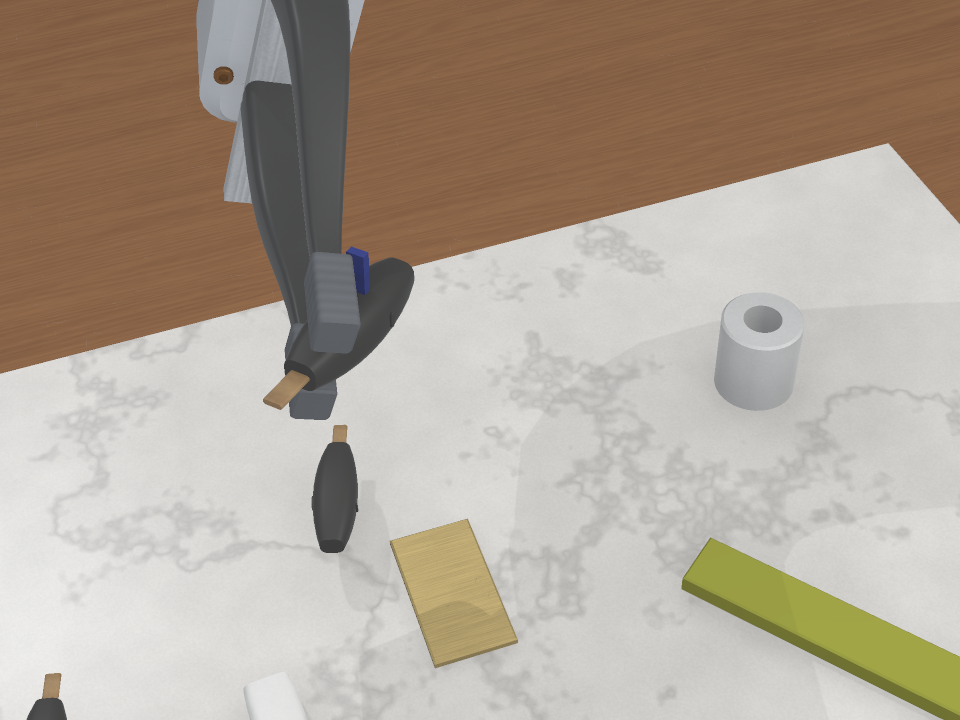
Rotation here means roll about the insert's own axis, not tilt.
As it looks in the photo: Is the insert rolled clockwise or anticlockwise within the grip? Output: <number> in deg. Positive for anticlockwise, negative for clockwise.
17
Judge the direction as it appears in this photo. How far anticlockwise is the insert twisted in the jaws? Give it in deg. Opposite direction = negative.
17
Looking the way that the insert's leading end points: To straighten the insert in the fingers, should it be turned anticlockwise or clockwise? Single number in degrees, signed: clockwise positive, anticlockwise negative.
-17
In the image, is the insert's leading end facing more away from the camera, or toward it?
Toward
